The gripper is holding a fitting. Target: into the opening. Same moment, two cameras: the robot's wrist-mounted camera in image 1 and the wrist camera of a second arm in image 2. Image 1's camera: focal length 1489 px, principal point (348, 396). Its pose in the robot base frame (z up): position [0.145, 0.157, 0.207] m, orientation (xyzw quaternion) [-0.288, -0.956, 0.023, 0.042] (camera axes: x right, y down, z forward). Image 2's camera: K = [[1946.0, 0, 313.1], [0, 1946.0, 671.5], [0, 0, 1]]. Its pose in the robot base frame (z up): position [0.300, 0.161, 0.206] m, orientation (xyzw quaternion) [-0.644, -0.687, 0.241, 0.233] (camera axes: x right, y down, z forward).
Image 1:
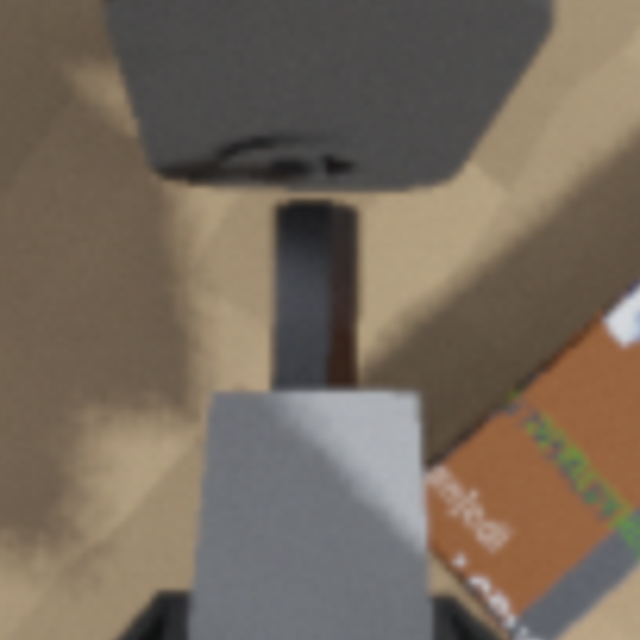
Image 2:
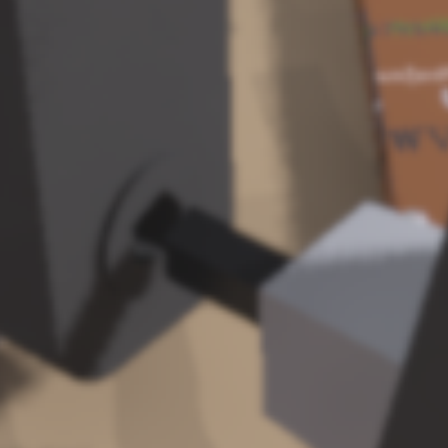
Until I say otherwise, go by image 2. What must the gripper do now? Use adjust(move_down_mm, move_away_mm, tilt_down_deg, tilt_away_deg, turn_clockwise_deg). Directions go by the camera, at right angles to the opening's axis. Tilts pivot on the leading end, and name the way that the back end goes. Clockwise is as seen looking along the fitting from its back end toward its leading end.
adjust(0.0, 0.0, 0, 0, 0)
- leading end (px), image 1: (312, 207)
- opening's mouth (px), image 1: (313, 167)
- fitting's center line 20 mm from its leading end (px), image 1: (309, 412)
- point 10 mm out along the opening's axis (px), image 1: (311, 268)
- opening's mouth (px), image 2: (157, 228)
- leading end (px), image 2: (183, 242)
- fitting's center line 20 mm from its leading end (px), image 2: (323, 314)
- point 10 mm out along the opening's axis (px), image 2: (225, 263)
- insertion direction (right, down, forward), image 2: [-0.79, -0.48, 0.38]
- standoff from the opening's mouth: 3.9 mm
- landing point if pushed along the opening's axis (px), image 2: (157, 228)
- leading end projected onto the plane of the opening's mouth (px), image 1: (313, 167)

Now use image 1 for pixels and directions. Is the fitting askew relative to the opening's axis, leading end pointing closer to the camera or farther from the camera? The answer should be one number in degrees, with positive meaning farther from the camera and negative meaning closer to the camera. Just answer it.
0
